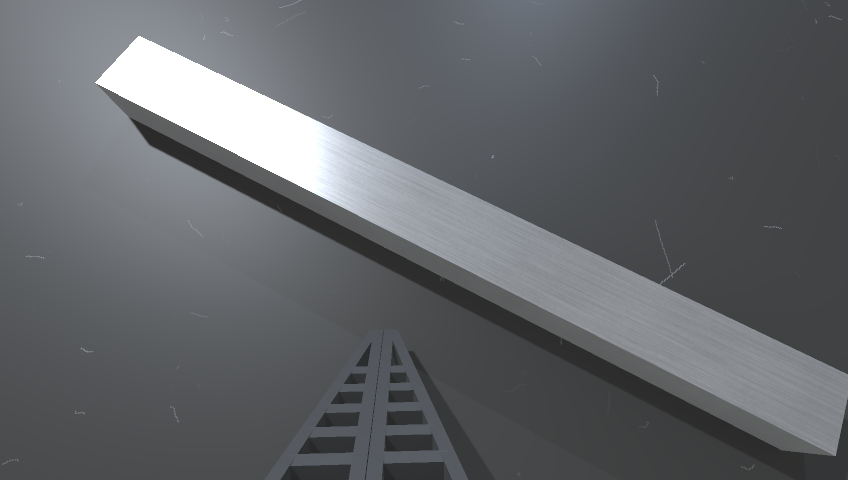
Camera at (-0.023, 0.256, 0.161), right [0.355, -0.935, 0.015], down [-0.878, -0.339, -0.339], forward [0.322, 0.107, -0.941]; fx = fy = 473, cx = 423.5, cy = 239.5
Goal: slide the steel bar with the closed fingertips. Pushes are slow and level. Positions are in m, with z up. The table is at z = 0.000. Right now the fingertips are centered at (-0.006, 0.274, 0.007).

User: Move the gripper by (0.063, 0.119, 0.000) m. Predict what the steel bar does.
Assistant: It slides, and turns clockwise by about 5° (seen from above).
